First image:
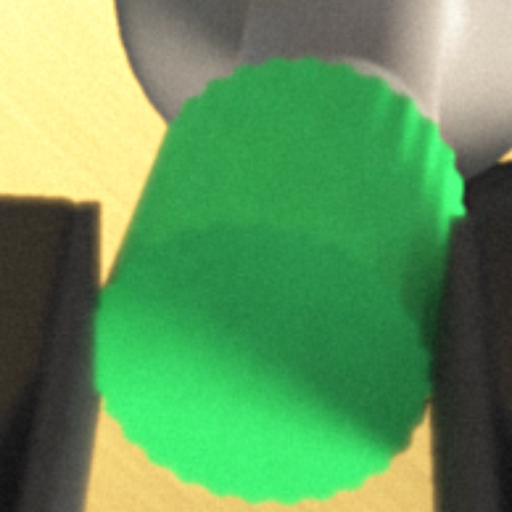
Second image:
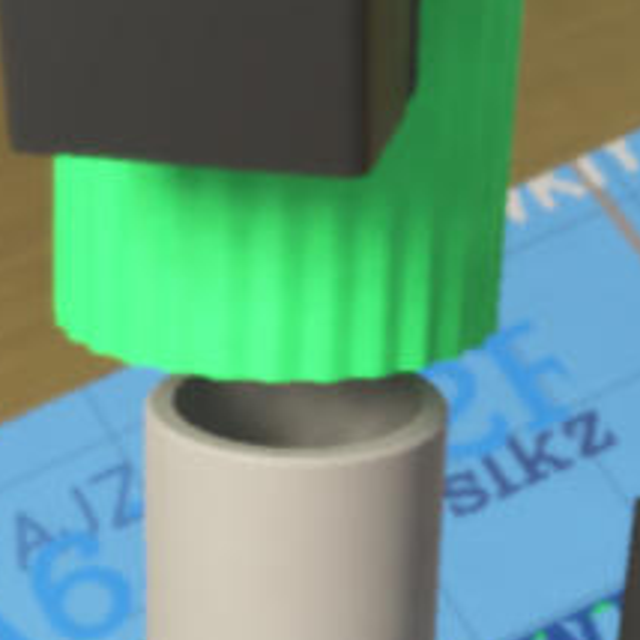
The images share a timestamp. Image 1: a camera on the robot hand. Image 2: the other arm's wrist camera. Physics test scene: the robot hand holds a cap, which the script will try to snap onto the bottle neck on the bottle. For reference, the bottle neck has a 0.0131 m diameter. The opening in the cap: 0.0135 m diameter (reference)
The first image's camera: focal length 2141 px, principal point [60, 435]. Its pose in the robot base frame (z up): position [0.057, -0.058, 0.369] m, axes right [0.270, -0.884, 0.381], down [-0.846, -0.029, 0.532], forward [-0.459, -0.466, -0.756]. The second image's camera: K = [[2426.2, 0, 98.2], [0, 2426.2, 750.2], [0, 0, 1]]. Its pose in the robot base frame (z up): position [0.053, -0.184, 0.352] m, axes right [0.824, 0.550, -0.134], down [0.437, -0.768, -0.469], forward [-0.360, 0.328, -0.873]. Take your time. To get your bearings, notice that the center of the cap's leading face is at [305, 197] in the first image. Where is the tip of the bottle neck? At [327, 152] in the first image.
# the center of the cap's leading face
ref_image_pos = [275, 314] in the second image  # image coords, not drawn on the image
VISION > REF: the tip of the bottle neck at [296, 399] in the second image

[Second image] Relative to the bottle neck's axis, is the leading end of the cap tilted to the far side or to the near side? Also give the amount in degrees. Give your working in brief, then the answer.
Leading end at [275, 314]
10 mm back along its center line: [284, 75]
If it were straight, that would be at [280, 79]
The difference has a component of 4.5 px to the far side
At about 6.48 px/mm, that's 4.5 / 6.48 = 0.7 mm
Its rear end leans asin(0.7 / 10) = 4° that way, so its leading end points to the near side
Answer: 4 deg to the near side

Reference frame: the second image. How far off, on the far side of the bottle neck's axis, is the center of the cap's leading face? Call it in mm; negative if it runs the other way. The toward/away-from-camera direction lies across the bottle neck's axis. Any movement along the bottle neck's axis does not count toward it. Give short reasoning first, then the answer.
The second image: leading end at [275, 314], bottle neck at [296, 399]
The first image: leading end at [305, 197], bottle neck at [327, 152]
Let g be the gap along the axis, d the offset away from the second image's camera, and s the offset to the right in the second image
s ≈ -1.0 mm
In the second image it looks 3.6 mm out along the axis: 0.93 g + 0.37 d = 3.6
In the first image it looks -0.9 mm across the axis (right is positive): -0.96 d - 0.29 s = -0.9
Solving: g = 3.4 mm, d = 1.2 mm
Answer: 1.2
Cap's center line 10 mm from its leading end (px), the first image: [279, 290]
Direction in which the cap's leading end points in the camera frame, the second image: [0.00, 0.90, 0.44]
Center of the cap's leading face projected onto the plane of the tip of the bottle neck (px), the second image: [274, 388]
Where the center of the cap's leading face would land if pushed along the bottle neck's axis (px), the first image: [309, 168]

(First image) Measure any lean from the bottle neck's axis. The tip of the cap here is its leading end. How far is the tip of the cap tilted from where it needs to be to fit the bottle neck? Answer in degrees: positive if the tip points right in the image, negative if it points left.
+4°

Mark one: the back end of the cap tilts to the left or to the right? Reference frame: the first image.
left
